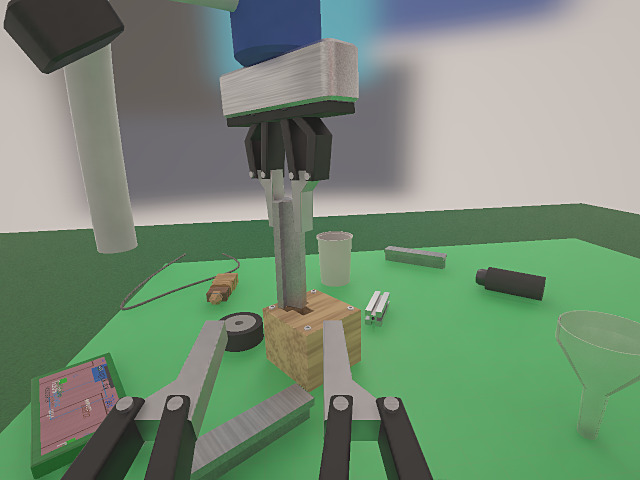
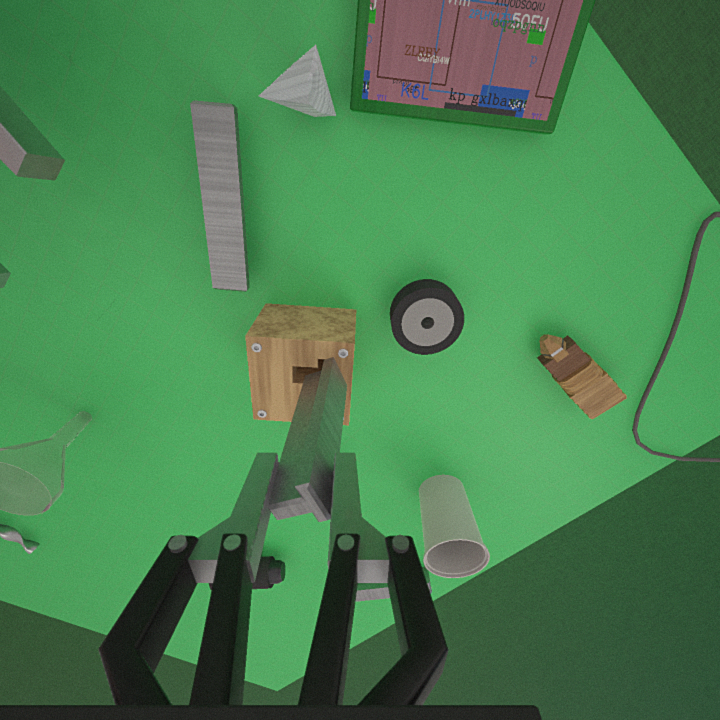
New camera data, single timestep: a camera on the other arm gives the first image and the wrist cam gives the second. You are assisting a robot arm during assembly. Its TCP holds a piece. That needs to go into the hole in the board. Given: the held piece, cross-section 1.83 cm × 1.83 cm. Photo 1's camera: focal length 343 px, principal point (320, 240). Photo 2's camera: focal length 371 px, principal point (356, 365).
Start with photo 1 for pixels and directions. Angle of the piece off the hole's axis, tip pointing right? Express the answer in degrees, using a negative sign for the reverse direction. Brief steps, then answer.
Tip at (294, 305)
50 mm back along its center line: (291, 244)
If it were straight, that would be at (290, 243)
The difference has a component of 1.0 px right
At about 1.37 px/mm, that's 1.0 / 1.37 = 0.7 mm
Its tail end leans asin(0.7 / 50) = 1° that way, so its tip points left
Answer: -1

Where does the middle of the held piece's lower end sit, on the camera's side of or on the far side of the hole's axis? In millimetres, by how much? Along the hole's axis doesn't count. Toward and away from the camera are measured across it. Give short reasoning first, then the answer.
Photo 1: tip at (294, 305), hole at (300, 308)
Photo 2: tip at (324, 375), hole at (312, 376)
Let g be the gap along the axis, d the offset away from photo 1's camera, and s the offset to the right in photo 1
s ≈ -4.7 mm
In photo 1 it looks 2.2 mm out along the axis: 0.89 g + 0.45 d = 2.2
In photo 2 it looks 5.9 mm across the axis (right is positive): 0.9 d - 0.43 s = 5.9
Solving: g = 0.3 mm, d = 4.3 mm
Answer: 4.3 mm to the far side

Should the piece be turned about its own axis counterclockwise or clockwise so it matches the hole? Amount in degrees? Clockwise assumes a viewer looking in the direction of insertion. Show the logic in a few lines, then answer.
Across its tip, its midline runs from (285, 304) to (303, 307)
Matched to the hole, that would run from (287, 302) to (300, 309)
So it's rolled about 25° counterclockwise
Answer: 25° clockwise

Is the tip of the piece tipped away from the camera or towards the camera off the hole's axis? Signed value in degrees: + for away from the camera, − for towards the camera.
1

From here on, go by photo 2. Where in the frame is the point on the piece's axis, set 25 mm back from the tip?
(318, 404)

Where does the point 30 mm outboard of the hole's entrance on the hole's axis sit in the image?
(304, 411)

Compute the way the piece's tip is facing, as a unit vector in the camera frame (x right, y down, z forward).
[0.04, -0.51, 0.86]

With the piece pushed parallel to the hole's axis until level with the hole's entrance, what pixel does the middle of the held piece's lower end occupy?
(324, 374)

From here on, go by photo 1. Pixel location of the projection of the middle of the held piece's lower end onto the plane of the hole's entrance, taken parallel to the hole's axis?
(294, 306)
